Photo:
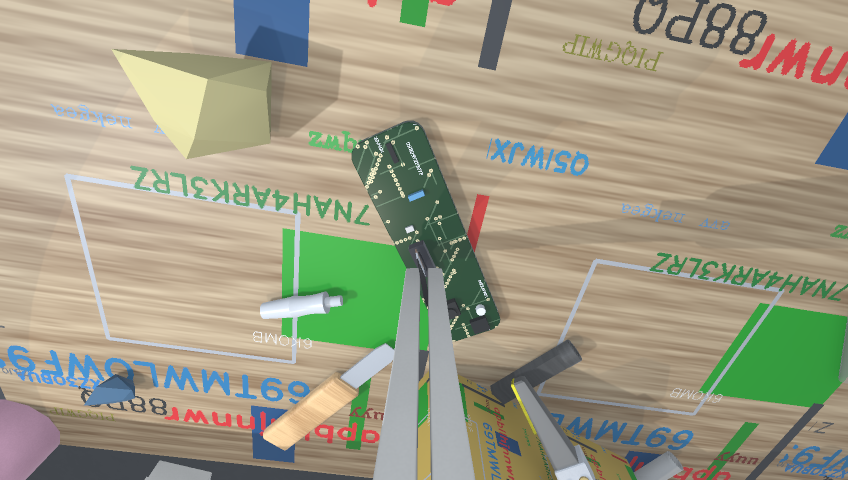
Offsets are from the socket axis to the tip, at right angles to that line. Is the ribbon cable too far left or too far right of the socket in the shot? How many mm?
Left, 1.7 mm
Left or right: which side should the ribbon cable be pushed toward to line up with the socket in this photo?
right
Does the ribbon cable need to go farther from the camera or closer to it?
Farther from the camera, by 3.2 mm.
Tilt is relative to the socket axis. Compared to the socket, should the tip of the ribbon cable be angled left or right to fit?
Right.
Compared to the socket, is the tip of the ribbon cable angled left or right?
Left.
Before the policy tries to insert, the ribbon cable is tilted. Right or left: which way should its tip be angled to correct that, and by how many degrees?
Right, 6 degrees
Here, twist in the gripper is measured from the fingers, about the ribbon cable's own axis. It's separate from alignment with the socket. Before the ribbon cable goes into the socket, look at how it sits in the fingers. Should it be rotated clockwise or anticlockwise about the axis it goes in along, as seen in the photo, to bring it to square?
It should be rotated clockwise.
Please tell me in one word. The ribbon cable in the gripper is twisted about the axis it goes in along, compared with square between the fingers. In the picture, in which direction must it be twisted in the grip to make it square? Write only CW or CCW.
CW
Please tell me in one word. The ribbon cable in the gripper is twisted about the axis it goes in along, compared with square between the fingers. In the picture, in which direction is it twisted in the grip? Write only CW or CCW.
CCW
